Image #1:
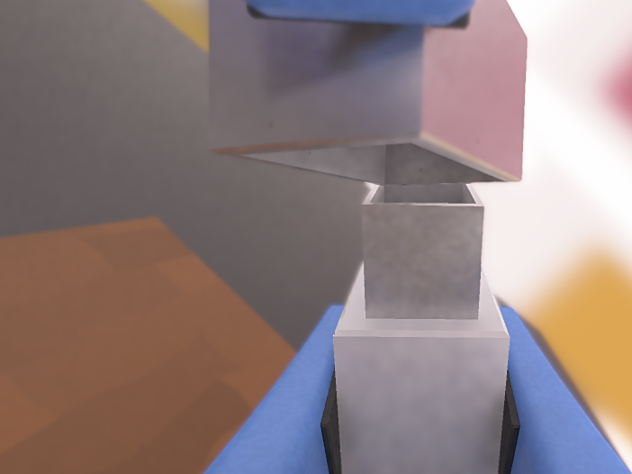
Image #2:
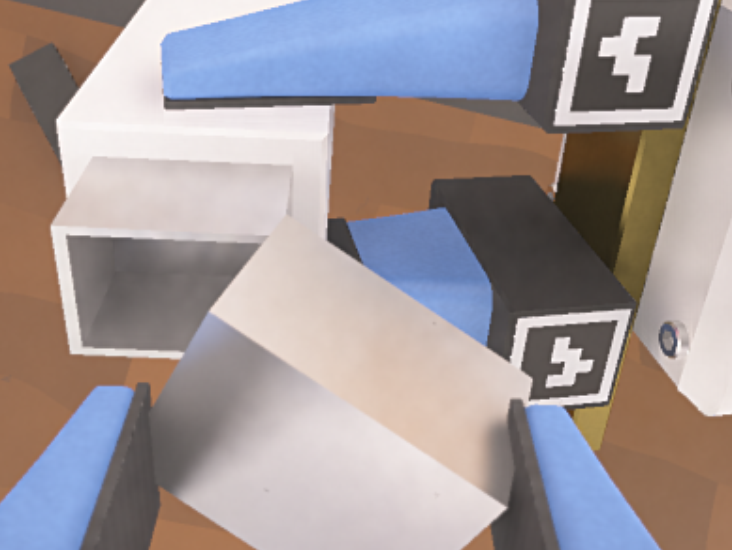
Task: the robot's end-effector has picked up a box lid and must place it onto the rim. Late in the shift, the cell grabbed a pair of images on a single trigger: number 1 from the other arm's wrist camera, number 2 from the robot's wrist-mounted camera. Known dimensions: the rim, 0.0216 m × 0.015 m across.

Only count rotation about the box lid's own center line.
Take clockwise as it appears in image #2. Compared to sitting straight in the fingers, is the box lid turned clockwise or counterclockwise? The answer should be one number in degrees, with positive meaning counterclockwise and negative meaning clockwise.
-27.0
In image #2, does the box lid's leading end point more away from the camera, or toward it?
Away
